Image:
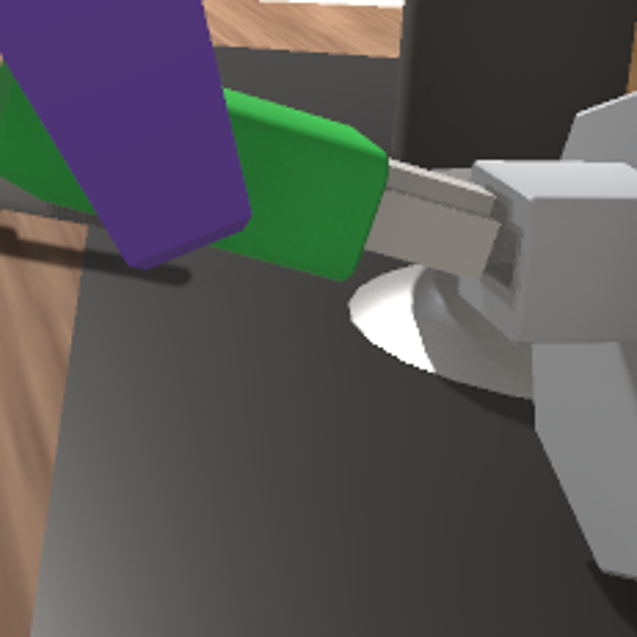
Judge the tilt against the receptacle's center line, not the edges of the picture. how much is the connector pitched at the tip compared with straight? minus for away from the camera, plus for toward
-2.3°
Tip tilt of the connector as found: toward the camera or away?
As found, the tip is tilted 2.3° away from the camera.
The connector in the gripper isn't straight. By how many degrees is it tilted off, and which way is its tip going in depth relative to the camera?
2.3°, tip away from the camera
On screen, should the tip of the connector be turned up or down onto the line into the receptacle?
up
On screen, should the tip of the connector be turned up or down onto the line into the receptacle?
up
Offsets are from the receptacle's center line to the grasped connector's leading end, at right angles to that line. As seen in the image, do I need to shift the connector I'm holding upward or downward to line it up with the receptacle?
downward
